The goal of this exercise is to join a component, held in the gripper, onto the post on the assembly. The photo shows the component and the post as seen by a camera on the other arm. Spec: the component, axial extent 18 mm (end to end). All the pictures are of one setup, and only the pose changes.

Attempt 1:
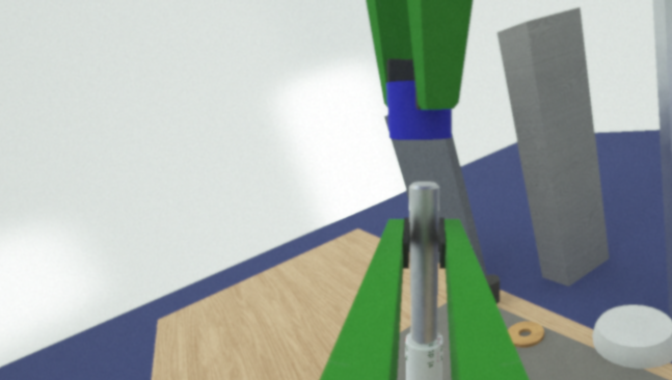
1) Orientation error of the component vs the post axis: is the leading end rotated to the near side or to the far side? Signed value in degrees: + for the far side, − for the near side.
-0.7
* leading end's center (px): [420, 138]
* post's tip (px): [424, 183]
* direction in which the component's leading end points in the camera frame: [0.01, 0.95, 0.31]

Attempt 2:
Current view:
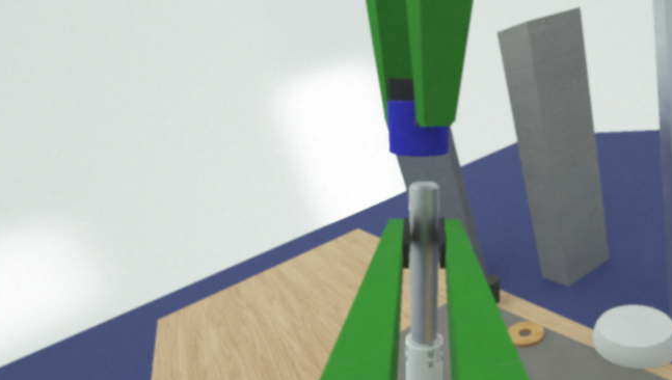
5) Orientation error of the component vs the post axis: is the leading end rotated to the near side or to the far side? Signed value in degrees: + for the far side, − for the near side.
1.3
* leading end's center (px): [418, 152]
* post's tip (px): [424, 183]
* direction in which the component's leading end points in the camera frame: [-0.01, 0.94, 0.35]

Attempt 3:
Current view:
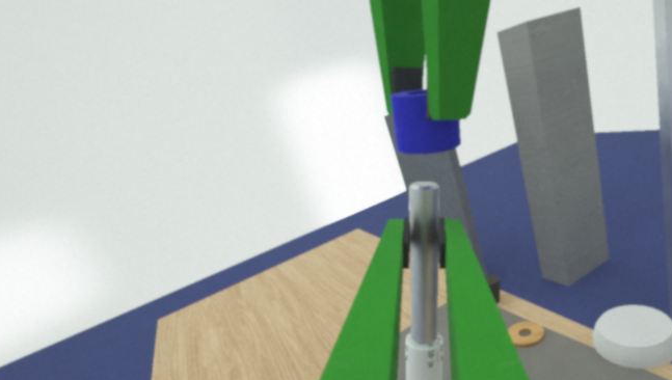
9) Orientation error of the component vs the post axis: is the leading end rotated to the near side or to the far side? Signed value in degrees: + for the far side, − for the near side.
6.3
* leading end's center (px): [429, 146]
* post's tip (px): [424, 183]
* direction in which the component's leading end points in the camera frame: [0.09, 0.90, 0.42]
